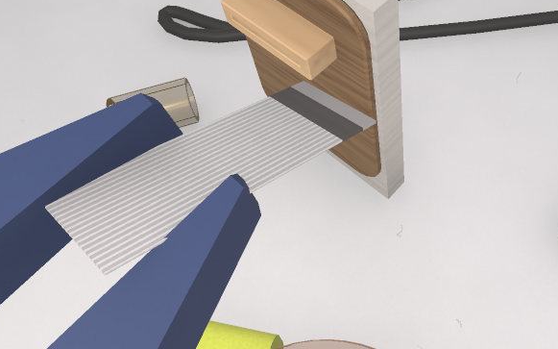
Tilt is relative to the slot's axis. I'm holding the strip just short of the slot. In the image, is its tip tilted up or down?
Down
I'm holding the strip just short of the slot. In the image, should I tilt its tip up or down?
Up
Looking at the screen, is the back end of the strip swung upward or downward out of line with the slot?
upward
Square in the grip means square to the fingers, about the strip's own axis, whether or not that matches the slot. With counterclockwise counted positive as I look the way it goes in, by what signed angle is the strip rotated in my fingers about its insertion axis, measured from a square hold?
19.7°
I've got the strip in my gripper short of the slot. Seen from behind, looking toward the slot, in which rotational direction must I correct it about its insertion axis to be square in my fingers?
Clockwise
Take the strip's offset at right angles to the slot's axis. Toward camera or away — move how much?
16.4 mm away from the camera.
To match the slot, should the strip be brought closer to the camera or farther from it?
Farther
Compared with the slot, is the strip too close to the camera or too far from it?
Too close
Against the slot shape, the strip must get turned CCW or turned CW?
CW
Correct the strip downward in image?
No
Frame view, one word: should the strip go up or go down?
up
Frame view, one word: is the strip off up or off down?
down
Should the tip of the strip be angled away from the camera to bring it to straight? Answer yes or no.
no
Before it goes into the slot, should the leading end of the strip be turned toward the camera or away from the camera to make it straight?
toward
